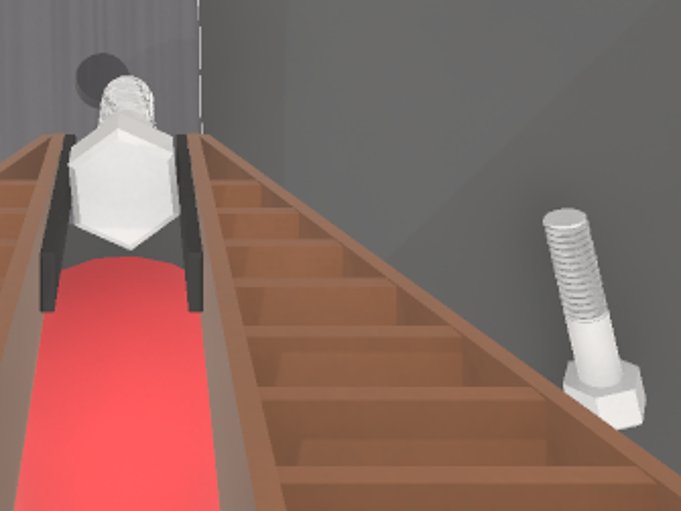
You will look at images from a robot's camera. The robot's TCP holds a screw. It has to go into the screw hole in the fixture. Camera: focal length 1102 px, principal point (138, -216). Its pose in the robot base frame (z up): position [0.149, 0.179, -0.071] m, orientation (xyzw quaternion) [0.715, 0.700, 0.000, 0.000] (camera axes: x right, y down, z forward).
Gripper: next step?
Move the screw 4.1 mm left and 0.8 mm away from the camera. Then push it straight in.

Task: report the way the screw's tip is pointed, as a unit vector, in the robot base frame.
[0.00, 0.00, -1.00]

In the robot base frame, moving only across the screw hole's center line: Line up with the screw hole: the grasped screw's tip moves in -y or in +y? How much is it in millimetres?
4.2 mm -y

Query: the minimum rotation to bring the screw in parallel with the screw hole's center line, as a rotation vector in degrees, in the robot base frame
[0, 0, 0]

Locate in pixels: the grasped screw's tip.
(127, 101)

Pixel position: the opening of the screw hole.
(102, 81)

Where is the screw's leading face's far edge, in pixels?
(125, 126)

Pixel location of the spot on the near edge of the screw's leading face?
(129, 75)

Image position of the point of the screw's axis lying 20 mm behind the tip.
(125, 144)

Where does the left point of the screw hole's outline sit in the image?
(74, 78)

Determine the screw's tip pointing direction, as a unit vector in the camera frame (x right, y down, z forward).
[0.00, 0.00, 1.00]

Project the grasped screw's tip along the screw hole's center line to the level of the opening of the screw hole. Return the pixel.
(128, 78)

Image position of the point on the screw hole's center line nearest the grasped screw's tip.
(99, 104)

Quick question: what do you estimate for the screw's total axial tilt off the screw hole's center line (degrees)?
0
